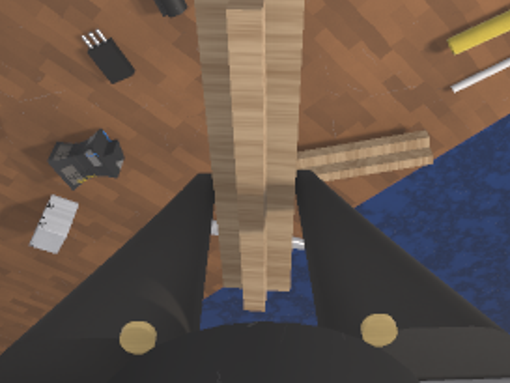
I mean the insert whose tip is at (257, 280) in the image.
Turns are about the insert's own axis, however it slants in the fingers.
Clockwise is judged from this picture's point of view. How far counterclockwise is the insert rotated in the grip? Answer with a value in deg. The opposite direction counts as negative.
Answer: -6
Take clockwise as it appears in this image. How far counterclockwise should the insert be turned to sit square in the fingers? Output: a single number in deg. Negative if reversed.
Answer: 6
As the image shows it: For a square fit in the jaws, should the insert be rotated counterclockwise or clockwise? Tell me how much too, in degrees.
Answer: Counterclockwise, 6°
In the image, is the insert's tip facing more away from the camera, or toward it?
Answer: Away
